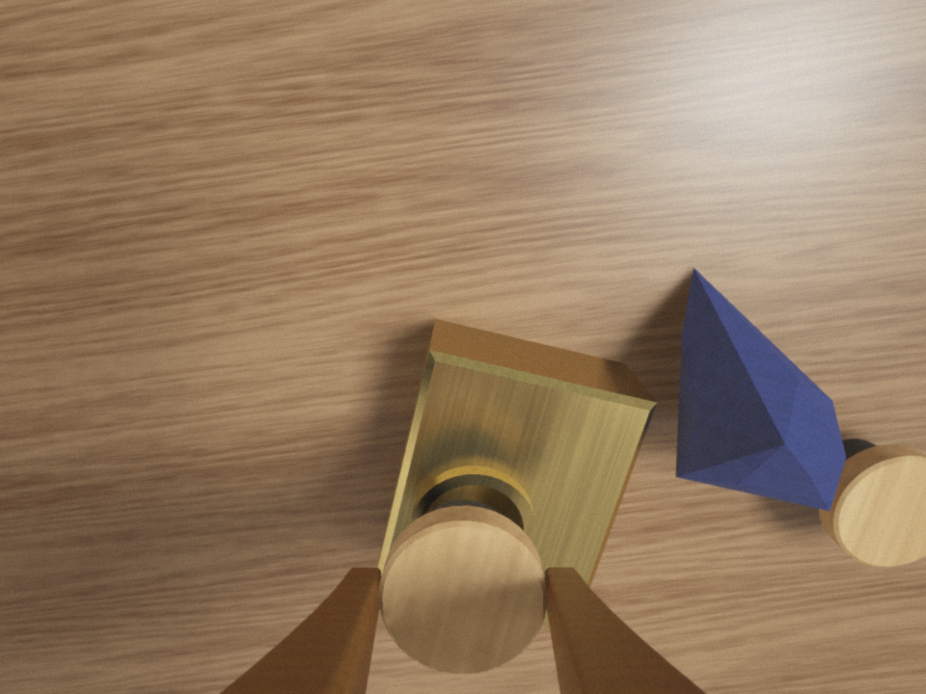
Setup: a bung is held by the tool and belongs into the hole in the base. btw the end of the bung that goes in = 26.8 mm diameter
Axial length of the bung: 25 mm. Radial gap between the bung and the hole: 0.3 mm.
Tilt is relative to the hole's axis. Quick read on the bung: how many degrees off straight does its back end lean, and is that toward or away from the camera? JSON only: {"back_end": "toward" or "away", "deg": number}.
{"back_end": "toward", "deg": 7}
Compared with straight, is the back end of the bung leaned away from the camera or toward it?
Toward the camera
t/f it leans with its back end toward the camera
true
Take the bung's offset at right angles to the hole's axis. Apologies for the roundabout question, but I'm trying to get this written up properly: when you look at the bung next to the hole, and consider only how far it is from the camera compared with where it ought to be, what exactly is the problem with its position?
It's too far from the camera
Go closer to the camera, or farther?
Closer.
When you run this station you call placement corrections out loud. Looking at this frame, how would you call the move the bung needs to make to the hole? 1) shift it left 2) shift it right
2
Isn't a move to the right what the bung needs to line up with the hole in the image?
Yes
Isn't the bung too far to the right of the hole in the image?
No
